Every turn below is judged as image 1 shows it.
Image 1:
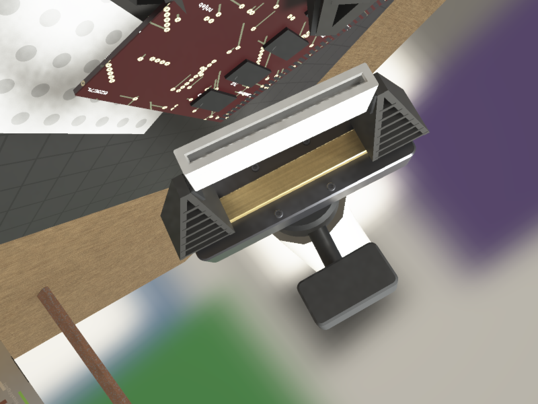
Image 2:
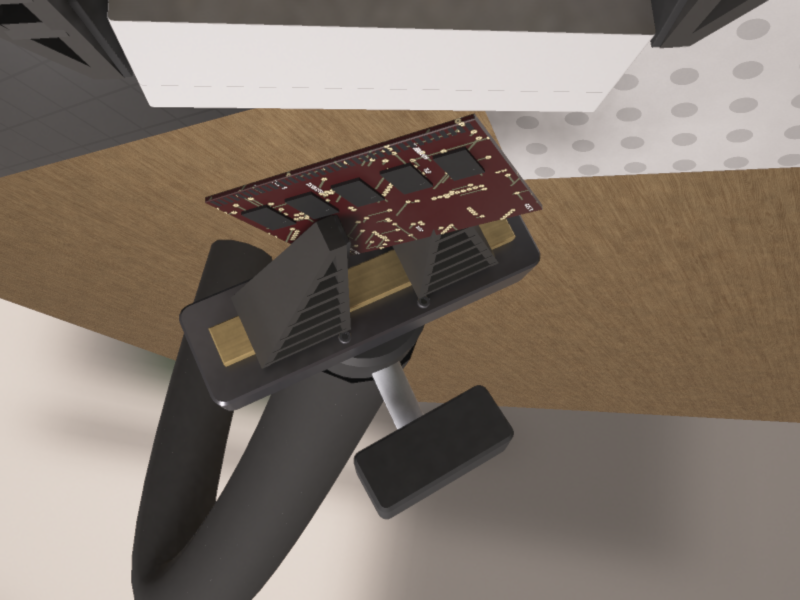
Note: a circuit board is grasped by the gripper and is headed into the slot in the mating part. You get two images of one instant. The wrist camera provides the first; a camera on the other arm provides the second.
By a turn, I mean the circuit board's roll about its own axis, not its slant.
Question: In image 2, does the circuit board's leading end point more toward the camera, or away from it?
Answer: Toward

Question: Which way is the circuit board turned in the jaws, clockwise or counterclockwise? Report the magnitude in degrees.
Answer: 25° counterclockwise
